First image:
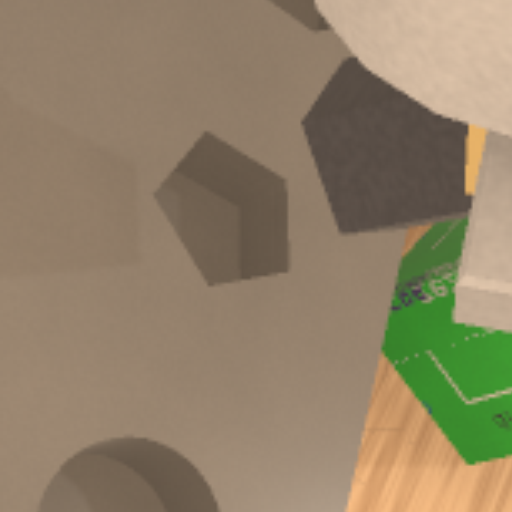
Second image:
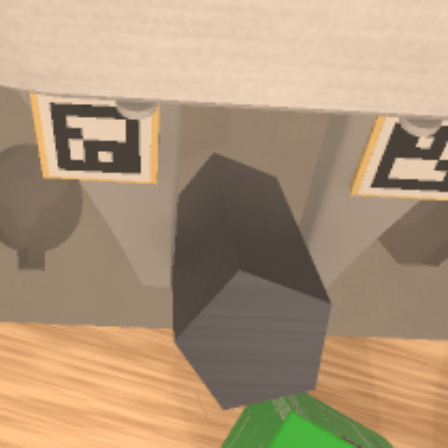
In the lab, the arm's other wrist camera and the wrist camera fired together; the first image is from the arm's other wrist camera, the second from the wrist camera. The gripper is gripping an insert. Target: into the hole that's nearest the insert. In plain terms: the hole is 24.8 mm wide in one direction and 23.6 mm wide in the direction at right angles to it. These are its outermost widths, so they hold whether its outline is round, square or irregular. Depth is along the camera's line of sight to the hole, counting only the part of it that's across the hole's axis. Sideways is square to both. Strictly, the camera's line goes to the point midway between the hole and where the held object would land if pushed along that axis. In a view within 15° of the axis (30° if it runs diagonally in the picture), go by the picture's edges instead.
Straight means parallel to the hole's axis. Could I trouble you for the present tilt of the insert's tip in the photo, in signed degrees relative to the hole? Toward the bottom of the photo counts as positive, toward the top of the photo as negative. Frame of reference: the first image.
-14°
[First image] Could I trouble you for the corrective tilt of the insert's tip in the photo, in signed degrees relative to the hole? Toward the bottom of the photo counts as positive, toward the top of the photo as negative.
+14°
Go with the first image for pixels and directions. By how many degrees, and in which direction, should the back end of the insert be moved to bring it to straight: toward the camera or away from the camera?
12°, toward the camera
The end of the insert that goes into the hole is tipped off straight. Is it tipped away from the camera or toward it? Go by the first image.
toward
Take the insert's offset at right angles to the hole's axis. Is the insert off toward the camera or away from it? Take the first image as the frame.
toward
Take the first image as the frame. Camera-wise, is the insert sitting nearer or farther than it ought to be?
nearer
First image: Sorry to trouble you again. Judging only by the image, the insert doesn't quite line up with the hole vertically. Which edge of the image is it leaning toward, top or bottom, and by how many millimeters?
Bottom, 2 mm
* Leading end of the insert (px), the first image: (359, 155)
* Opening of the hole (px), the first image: (230, 212)
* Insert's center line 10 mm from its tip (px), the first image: (423, 141)
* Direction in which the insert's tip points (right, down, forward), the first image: [-0.87, 0.09, 0.48]
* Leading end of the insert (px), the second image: (226, 208)
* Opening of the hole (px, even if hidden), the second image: (228, 208)
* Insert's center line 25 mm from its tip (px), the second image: (235, 250)
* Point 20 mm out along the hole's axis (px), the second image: (234, 208)
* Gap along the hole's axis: 33 mm
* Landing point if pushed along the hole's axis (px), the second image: (217, 208)
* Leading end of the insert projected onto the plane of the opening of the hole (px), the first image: (226, 228)
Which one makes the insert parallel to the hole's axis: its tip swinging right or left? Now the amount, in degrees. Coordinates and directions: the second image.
0°
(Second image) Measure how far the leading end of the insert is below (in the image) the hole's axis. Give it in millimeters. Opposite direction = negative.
0
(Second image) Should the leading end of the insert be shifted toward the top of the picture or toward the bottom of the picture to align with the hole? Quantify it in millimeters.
0 mm
